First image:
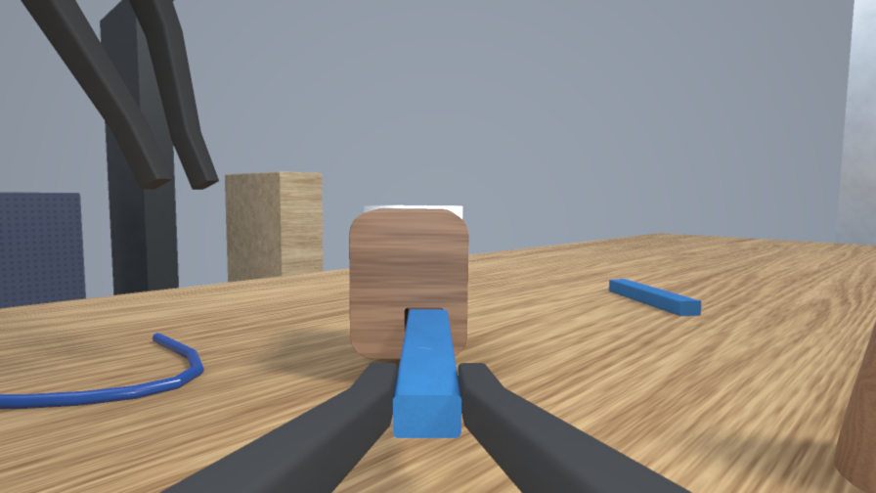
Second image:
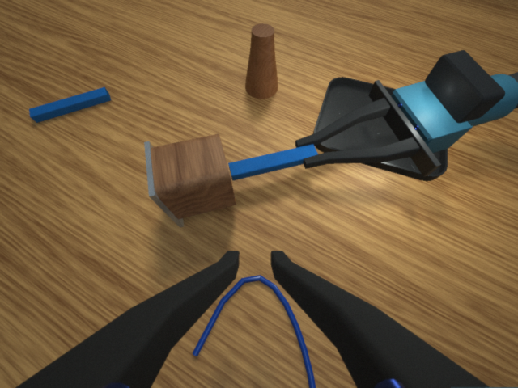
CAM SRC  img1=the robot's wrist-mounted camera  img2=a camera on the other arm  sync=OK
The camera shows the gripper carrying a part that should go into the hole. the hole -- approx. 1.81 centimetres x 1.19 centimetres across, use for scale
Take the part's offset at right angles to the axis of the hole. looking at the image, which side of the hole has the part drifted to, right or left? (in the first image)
right

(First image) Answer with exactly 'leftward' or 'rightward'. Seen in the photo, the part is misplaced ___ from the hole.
rightward

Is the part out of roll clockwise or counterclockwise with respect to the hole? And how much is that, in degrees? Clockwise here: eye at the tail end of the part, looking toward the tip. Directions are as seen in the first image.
0 degrees

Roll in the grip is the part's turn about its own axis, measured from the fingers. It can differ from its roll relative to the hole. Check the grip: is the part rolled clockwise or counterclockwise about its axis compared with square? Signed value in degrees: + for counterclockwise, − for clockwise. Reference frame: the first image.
0

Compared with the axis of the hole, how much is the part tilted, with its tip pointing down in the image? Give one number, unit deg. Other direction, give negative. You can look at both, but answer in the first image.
0

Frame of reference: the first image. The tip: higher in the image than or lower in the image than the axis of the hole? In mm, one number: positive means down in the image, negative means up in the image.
0.0
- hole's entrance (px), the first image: (424, 320)
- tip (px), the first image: (428, 322)
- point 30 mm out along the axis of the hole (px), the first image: (423, 339)
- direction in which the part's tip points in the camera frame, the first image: [-0.02, -0.09, 1.00]
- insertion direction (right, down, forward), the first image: [-0.02, -0.09, 1.00]
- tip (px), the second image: (230, 172)
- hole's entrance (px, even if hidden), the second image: (228, 174)
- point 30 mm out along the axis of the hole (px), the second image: (255, 167)
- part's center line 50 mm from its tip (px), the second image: (274, 161)
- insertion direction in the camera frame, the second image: [-0.96, 0.24, -0.13]
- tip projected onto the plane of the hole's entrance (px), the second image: (228, 172)
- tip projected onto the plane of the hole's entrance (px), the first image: (428, 320)

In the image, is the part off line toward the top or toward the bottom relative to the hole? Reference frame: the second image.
Toward the top

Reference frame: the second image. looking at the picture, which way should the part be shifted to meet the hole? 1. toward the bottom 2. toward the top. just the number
1
